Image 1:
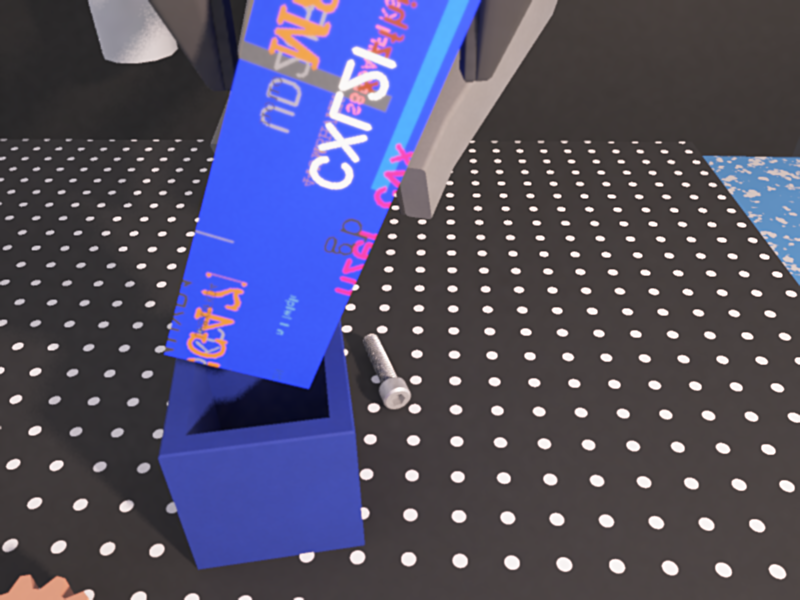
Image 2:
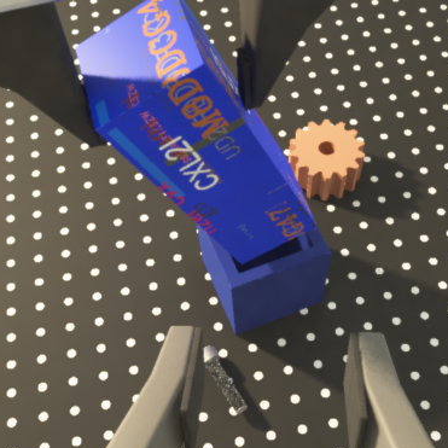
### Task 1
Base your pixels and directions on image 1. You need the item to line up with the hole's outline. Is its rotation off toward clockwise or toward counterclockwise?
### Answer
It's off toward clockwise.
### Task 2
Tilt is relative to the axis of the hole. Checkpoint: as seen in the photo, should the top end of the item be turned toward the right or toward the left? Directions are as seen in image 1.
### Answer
left
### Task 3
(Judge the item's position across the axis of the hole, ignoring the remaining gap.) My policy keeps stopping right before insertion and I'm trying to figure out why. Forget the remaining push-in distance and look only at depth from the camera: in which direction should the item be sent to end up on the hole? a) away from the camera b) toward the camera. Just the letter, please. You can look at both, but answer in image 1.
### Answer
b
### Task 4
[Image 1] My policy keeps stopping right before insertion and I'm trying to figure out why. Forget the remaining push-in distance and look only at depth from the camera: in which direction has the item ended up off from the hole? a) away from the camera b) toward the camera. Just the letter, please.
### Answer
a
